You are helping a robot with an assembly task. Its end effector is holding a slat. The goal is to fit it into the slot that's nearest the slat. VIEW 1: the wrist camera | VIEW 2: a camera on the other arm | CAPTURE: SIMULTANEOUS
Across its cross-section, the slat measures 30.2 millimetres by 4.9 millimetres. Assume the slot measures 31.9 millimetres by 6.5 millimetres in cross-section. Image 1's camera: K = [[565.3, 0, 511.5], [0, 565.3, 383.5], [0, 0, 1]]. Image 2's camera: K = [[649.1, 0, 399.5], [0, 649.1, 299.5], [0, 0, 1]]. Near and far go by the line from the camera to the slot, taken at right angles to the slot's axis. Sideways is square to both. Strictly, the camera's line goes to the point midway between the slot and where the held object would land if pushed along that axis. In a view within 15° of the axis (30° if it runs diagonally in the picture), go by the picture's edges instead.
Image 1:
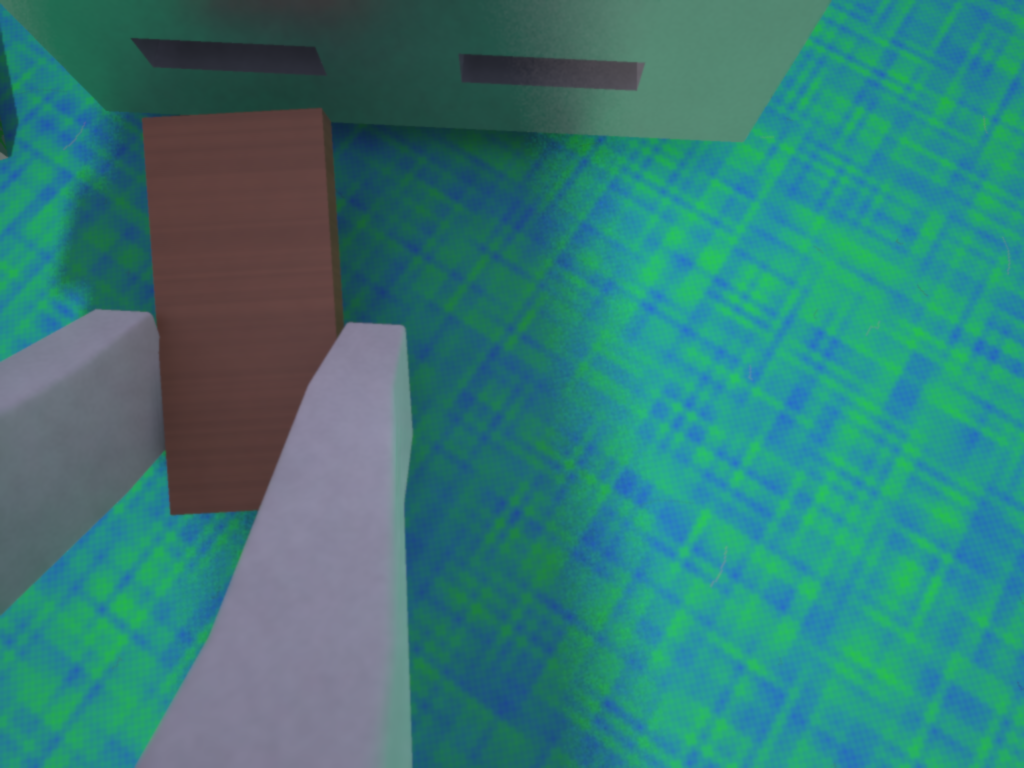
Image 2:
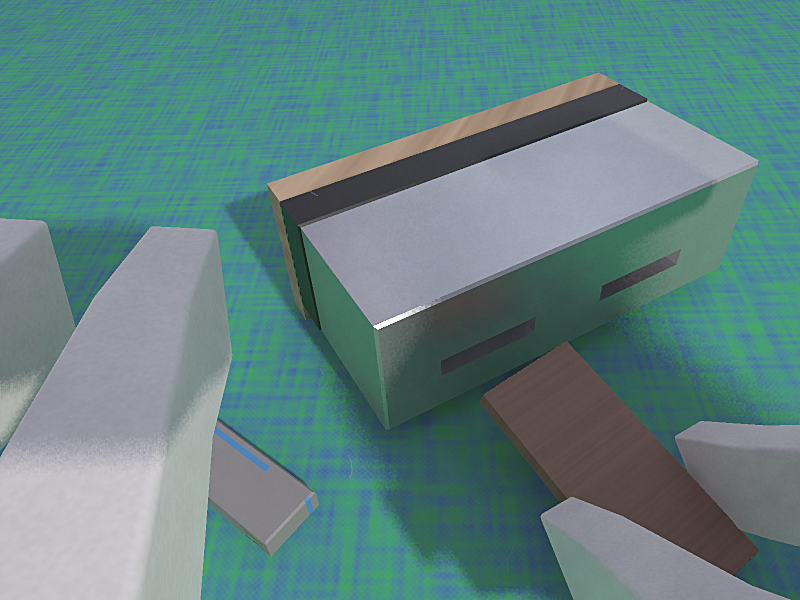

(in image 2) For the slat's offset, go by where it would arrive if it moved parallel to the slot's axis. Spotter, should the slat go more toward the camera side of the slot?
Yes
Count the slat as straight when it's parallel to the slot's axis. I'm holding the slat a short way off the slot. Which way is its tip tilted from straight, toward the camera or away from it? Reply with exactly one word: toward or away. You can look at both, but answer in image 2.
toward
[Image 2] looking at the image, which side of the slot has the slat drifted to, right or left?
right
